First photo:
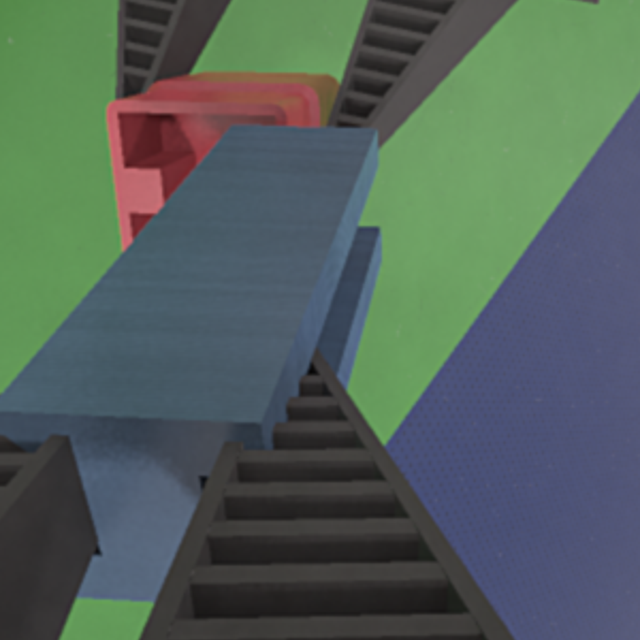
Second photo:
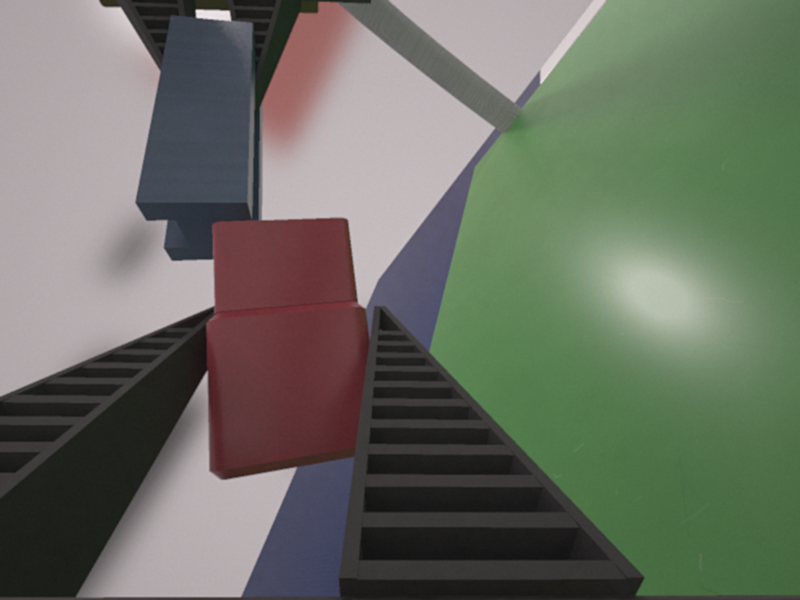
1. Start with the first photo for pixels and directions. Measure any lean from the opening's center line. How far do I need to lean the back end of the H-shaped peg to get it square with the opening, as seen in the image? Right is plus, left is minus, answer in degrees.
2°

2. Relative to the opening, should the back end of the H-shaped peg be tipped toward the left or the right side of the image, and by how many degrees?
Toward the right side, 2 degrees

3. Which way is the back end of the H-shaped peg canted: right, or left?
It's canted left.

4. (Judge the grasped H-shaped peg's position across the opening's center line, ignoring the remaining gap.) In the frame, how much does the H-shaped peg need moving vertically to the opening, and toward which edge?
0.6 mm, toward the bottom edge

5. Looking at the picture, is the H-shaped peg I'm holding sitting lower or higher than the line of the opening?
higher

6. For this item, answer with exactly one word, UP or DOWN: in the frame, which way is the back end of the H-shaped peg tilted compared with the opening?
DOWN

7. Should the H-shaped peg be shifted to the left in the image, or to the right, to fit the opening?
It should be shifted to the left.

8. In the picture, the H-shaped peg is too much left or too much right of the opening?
Too much right

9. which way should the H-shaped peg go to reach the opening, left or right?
left
